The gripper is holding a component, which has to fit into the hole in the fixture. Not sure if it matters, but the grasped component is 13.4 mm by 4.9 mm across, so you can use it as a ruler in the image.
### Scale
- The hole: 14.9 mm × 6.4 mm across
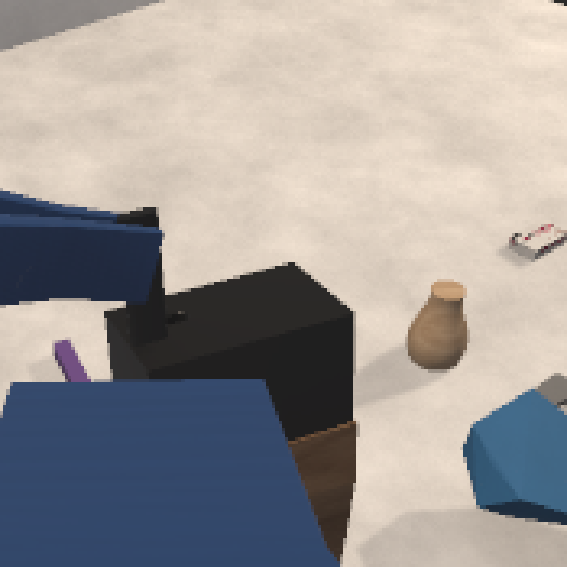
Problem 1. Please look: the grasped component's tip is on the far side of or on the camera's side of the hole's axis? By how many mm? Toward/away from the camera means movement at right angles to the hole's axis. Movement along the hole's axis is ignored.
Hard to tell from this view: somewhere between 19 mm to the camera's side and 9 mm to the camera's side. A closer look or another angle would help.

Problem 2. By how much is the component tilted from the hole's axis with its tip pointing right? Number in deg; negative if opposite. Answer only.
0

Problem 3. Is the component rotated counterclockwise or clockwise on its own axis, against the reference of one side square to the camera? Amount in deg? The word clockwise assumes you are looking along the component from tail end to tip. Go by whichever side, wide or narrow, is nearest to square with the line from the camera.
Unclear from this view: probably between 4 degrees clockwise and 34 degrees counterclockwise. A closer look or another angle would help.

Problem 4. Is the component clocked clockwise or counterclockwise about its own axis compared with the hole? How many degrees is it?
Unclear from this view: probably between 26 degrees clockwise and 12 degrees counterclockwise. A closer look or another angle would help.
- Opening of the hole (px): [166, 319]
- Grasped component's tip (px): [149, 339]
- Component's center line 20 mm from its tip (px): [144, 286]
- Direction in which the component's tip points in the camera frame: [0.09, 0.86, 0.50]
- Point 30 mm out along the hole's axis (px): [160, 242]
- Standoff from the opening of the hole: 3 mm
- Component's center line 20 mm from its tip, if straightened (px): [144, 286]
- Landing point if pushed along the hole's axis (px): [150, 347]
